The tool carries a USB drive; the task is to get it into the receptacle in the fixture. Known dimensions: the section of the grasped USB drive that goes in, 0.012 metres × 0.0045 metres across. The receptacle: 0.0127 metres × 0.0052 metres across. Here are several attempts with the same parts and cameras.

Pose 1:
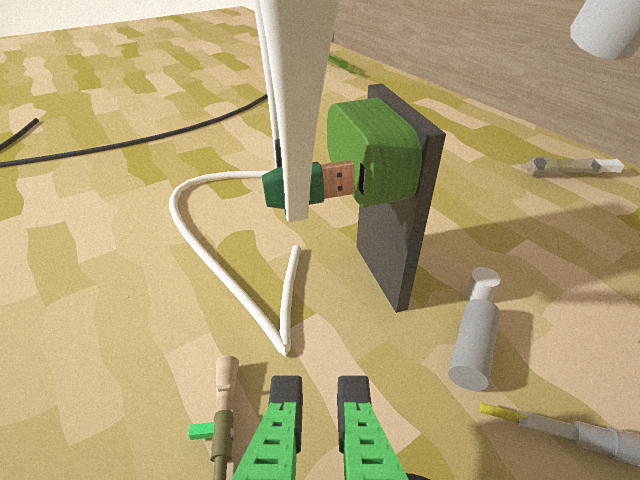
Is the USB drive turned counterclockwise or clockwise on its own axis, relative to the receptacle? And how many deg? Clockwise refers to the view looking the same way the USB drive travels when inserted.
counterclockwise, 10°
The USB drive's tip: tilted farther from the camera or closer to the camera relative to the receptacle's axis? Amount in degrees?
closer, 5°
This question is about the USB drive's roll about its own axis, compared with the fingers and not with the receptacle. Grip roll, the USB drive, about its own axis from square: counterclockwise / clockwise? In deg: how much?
counterclockwise, 30°
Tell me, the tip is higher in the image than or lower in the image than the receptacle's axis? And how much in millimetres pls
higher, 1.5 mm
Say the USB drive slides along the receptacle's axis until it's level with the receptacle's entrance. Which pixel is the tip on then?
x=368, y=174
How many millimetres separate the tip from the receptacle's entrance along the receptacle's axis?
6.4 mm

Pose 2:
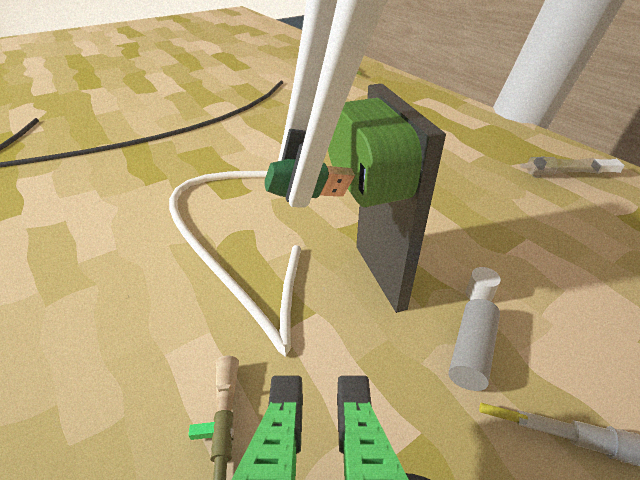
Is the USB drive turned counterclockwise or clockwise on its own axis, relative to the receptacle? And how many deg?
clockwise, 13°
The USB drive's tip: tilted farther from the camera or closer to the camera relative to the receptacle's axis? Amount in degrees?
farther, 12°
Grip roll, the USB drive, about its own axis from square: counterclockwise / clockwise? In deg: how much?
clockwise, 13°
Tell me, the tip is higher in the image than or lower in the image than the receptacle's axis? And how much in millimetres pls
lower, 0.3 mm
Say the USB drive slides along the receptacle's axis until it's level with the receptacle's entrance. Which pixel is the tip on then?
x=358, y=180
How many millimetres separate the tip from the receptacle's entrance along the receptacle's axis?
4.6 mm

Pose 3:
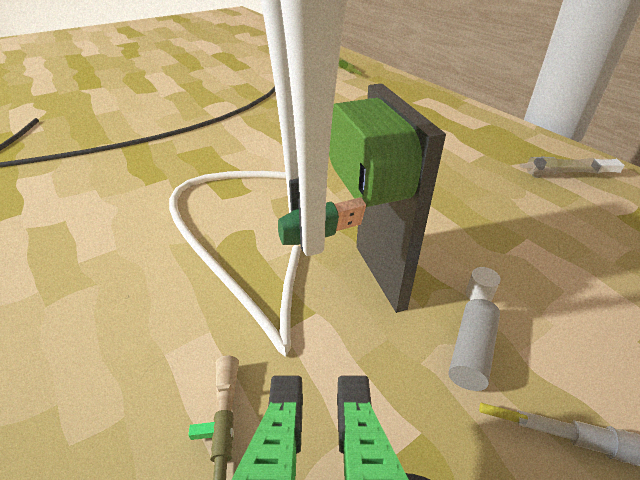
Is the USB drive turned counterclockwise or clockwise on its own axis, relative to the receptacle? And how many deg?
clockwise, 14°
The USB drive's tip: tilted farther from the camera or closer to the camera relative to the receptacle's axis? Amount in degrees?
farther, 3°
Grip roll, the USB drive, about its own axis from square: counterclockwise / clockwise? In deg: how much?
clockwise, 14°
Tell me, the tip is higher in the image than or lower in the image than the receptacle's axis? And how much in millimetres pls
lower, 12.2 mm
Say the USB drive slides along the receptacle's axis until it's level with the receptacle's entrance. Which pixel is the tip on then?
x=369, y=209
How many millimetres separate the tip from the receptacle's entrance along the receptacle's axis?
3.2 mm

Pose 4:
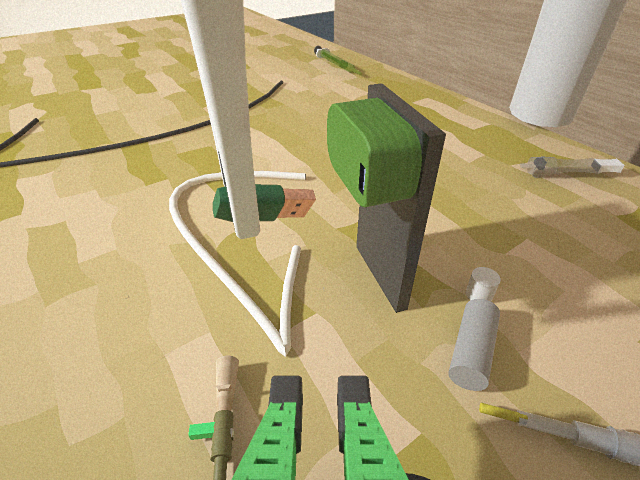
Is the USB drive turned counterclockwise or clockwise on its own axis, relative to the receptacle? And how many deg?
clockwise, 23°
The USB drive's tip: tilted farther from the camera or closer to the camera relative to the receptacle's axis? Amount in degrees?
farther, 13°
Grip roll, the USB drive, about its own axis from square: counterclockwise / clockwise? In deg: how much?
clockwise, 21°
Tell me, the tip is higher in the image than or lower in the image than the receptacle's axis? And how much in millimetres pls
lower, 5.3 mm
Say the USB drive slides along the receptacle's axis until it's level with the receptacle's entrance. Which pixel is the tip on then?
x=372, y=191
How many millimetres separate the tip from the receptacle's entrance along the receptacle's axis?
25.0 mm

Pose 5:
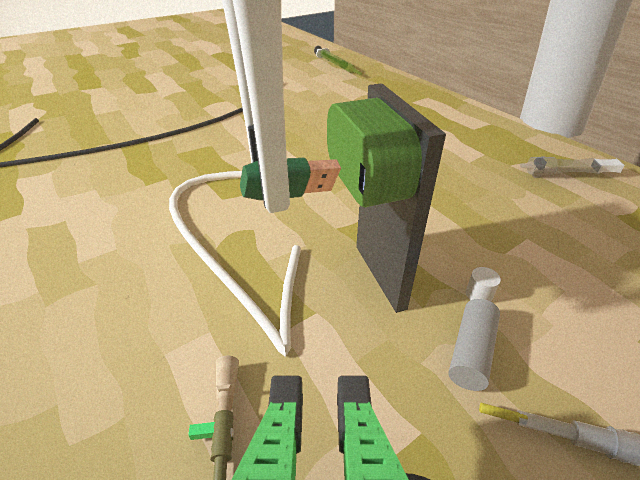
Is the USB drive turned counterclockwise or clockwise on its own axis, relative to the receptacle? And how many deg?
clockwise, 17°
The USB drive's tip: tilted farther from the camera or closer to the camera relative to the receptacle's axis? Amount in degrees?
farther, 10°
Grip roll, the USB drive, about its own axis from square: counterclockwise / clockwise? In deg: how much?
clockwise, 21°
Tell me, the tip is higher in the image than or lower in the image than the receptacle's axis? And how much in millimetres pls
higher, 3.3 mm
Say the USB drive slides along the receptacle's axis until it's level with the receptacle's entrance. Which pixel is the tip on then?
x=370, y=168
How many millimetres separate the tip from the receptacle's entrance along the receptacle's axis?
14.4 mm

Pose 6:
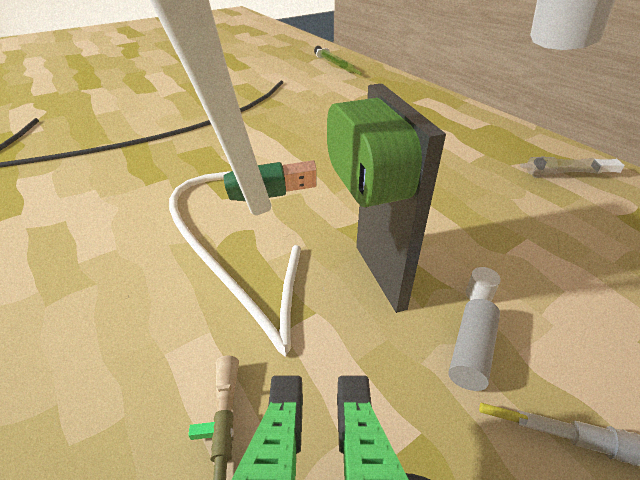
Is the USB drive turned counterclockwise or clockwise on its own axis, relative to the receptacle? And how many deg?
clockwise, 25°
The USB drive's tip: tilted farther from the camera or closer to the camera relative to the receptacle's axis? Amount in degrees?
closer, 8°
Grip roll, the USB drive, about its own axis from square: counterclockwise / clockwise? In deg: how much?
clockwise, 22°
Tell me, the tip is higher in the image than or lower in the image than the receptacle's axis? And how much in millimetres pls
higher, 5.2 mm
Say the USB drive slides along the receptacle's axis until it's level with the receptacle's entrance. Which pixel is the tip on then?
x=362, y=165
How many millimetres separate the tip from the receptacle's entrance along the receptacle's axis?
19.0 mm

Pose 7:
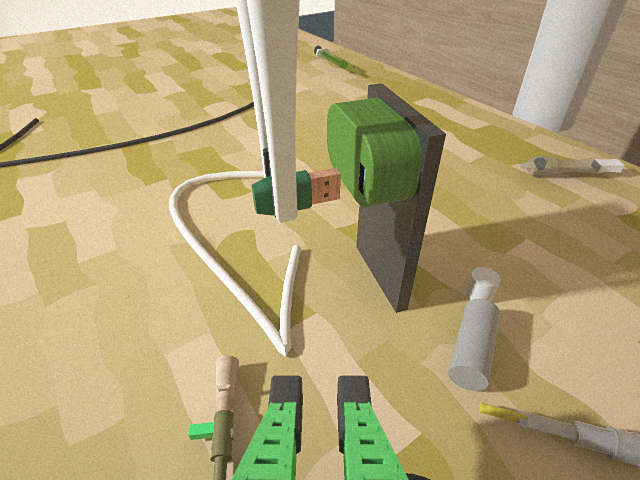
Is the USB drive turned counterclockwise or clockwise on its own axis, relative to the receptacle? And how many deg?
0°
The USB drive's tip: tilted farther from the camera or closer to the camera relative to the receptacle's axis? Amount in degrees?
0°
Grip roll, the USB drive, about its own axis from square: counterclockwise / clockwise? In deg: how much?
0°
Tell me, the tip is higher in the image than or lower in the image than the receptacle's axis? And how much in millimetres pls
0.0 mm
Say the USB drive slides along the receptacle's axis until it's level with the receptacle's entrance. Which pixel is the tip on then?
x=361, y=179
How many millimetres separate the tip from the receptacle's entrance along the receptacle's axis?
9.9 mm

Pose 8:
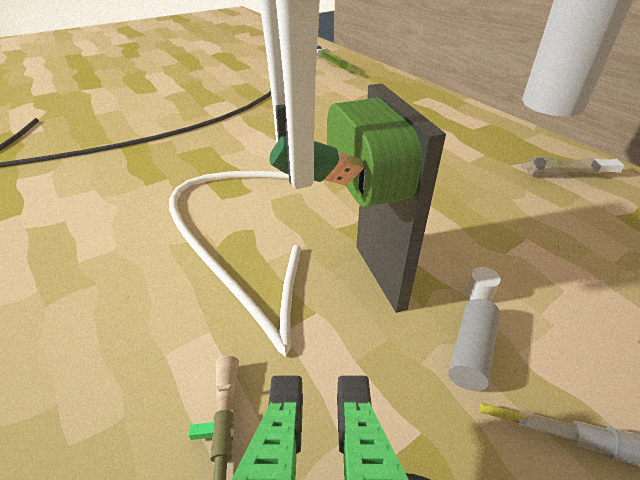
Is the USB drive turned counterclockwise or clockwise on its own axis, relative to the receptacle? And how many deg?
clockwise, 23°
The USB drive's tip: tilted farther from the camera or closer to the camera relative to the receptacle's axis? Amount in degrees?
farther, 16°
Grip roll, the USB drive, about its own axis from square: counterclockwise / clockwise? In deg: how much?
clockwise, 23°
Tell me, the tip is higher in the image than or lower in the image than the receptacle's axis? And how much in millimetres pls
higher, 3.0 mm
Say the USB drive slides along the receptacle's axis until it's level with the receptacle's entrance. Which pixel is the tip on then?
x=362, y=171
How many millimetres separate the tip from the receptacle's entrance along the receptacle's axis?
3.4 mm
